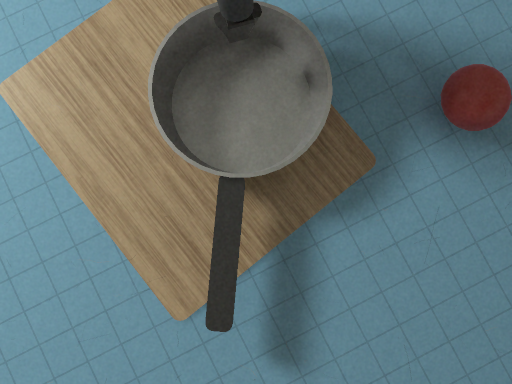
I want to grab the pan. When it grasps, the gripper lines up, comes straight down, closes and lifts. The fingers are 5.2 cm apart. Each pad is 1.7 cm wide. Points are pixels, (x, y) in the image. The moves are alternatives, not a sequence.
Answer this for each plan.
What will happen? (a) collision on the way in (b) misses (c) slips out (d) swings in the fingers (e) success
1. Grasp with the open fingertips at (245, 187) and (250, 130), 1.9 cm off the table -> a
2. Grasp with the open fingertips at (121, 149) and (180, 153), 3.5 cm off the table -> a
